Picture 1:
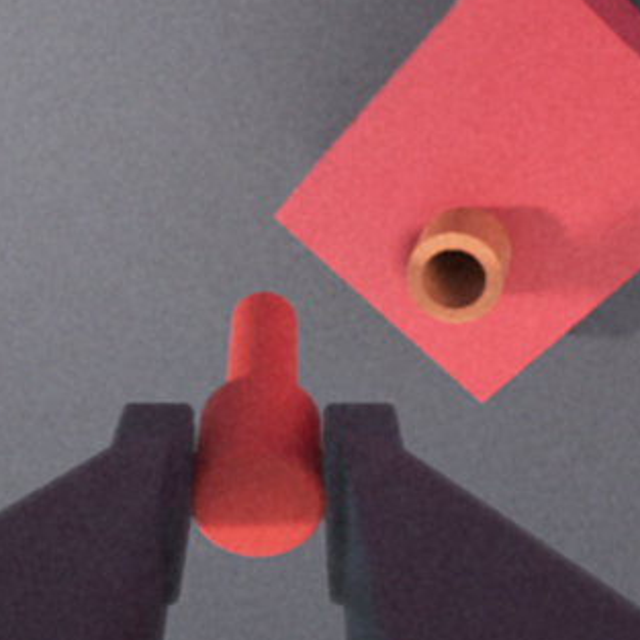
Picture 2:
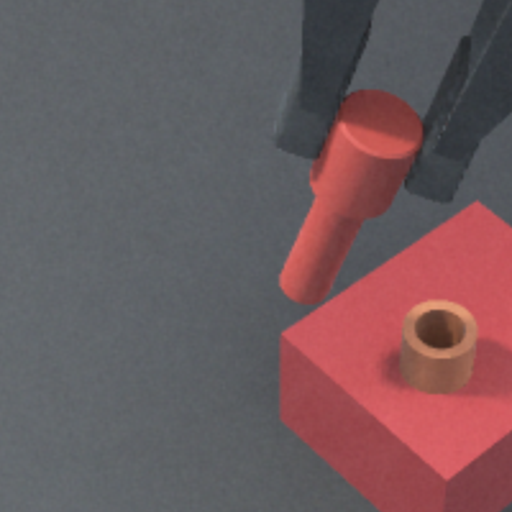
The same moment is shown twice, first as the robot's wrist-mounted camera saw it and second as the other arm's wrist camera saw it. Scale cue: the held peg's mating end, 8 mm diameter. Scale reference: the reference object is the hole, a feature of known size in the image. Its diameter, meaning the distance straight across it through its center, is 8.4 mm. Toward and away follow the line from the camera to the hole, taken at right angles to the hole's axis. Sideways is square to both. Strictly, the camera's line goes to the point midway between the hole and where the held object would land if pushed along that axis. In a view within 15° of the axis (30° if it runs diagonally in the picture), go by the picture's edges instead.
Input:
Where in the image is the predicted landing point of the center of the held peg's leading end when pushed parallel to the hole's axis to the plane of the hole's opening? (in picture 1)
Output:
(287, 286)
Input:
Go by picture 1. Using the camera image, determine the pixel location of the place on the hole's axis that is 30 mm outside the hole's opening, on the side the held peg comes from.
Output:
(411, 391)
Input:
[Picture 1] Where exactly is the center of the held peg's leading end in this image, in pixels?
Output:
(264, 320)
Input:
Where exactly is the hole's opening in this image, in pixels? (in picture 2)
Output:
(440, 329)
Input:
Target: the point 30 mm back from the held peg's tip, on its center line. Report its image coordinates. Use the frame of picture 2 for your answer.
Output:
(361, 164)
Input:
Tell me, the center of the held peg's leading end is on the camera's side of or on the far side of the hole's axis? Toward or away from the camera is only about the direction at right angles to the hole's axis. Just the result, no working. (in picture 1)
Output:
Far side
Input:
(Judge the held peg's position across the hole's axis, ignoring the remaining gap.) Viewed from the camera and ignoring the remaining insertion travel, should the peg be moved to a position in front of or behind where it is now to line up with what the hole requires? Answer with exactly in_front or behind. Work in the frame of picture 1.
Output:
in_front
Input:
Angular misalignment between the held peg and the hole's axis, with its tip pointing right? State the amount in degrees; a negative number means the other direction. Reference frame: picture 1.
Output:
-15
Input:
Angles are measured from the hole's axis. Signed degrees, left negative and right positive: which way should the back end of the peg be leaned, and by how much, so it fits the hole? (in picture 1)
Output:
-15°
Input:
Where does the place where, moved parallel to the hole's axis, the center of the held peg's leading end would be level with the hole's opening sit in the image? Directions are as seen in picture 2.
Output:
(302, 327)
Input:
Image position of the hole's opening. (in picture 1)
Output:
(453, 279)
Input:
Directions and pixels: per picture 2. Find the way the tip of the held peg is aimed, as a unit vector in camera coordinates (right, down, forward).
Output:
[-0.32, 0.62, 0.72]
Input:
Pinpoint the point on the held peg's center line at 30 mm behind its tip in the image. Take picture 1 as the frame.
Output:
(259, 451)
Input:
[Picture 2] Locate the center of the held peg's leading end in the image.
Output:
(304, 283)
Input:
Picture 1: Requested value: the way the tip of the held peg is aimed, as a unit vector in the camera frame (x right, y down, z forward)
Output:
[0.00, -0.55, 0.83]
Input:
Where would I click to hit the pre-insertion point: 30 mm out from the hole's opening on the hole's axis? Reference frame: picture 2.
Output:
(454, 202)
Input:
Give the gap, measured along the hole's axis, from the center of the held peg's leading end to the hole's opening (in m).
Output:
0.011 m
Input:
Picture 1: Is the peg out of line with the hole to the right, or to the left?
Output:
left
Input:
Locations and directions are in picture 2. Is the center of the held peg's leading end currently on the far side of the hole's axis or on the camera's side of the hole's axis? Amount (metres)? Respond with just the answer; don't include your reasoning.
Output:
Camera's side, 0.002 m
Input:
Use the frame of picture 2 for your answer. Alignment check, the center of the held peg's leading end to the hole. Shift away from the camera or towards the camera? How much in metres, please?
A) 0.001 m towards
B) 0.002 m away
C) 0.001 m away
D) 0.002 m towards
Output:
B
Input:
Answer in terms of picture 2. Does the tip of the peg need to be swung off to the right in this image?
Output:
Yes.
